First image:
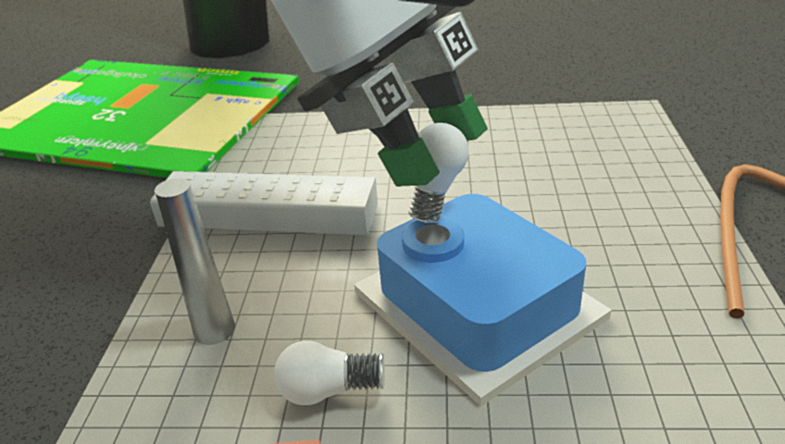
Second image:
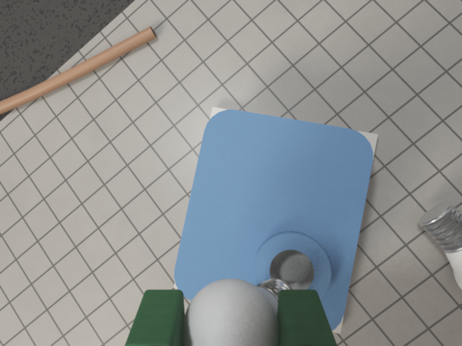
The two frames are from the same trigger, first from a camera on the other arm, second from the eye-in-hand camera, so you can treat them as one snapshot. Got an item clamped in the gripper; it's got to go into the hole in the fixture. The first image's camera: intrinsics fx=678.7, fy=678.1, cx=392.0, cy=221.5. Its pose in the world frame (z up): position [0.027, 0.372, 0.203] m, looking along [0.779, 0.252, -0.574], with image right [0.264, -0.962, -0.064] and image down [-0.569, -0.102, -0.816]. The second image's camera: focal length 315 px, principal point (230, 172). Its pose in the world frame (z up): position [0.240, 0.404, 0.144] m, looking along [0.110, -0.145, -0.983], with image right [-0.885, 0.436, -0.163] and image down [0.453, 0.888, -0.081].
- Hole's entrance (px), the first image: (432, 234)
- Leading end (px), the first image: (423, 217)
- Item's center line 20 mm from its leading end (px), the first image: (434, 173)
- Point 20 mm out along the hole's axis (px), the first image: (431, 194)
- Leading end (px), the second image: (278, 299)
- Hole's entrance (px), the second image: (291, 271)
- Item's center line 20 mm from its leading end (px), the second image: (248, 317)
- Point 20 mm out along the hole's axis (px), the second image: (293, 288)
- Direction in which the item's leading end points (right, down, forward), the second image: [0.53, 0.09, 0.84]
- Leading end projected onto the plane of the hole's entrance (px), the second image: (278, 297)
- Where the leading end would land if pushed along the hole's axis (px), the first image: (423, 222)

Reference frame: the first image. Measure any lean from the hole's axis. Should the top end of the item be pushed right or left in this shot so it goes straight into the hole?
Left.

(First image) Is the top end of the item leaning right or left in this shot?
Right.

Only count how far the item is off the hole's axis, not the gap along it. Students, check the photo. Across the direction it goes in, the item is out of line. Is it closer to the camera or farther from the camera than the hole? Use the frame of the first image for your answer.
Farther

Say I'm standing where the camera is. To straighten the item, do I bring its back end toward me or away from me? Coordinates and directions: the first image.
Toward

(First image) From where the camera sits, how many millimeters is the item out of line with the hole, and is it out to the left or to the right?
3.5 mm, to the left

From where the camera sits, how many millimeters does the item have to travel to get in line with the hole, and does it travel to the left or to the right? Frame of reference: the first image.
3.5 mm, to the right
